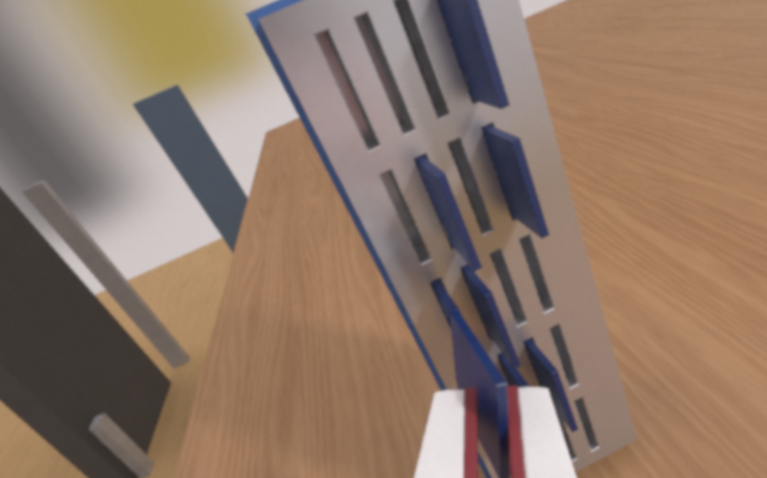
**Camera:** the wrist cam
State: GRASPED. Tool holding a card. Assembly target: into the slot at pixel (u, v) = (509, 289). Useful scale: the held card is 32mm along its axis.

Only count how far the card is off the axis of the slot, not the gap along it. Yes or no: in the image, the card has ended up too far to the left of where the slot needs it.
Yes
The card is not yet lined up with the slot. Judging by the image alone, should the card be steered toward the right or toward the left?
Toward the right
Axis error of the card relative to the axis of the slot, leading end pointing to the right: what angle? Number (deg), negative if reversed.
0
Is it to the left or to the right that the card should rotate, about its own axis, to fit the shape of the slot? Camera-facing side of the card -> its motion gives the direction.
Left
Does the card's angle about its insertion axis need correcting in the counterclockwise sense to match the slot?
Yes.
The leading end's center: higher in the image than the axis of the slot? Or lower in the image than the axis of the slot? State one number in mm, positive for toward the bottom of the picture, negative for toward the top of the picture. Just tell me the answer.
3
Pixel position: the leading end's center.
[457, 355]
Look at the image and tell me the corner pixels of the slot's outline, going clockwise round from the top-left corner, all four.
[490, 254], [500, 249], [526, 321], [517, 326]
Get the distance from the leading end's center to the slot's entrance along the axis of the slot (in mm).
27
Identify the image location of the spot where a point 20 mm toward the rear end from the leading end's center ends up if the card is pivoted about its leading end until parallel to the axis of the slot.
[483, 400]
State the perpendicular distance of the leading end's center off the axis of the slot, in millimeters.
23
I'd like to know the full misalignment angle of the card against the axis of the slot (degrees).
1
